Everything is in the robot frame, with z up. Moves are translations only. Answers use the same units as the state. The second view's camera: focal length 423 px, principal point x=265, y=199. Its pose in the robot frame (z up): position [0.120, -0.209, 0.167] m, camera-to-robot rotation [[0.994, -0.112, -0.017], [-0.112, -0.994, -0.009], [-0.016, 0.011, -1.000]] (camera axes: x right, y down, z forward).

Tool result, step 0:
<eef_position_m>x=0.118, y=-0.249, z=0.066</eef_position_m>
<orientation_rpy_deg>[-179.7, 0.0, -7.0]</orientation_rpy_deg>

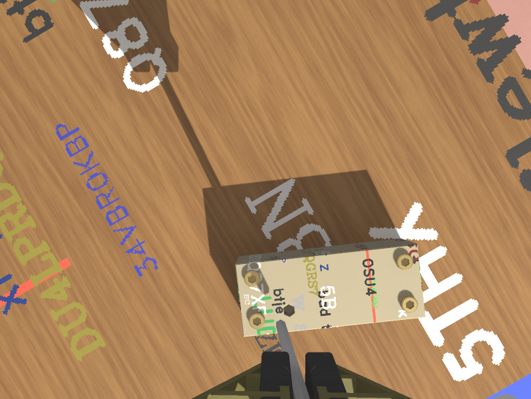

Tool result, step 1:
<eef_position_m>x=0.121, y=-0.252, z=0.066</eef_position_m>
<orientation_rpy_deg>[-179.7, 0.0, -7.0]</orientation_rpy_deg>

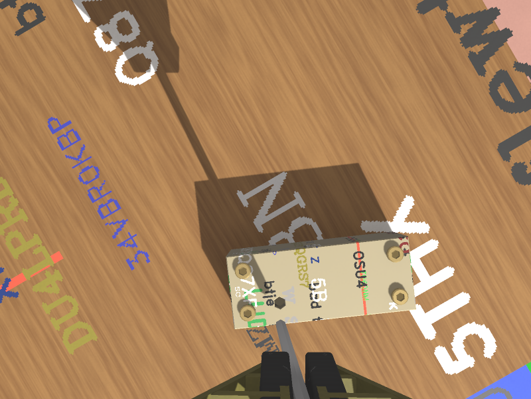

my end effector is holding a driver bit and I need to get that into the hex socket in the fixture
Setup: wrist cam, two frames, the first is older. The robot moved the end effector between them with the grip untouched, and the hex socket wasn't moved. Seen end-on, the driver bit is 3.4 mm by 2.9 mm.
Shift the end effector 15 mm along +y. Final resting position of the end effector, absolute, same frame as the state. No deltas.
x=0.121, y=-0.237, z=0.066

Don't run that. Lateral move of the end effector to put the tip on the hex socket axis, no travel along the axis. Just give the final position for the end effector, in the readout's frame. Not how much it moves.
x=0.121, y=-0.247, z=0.066
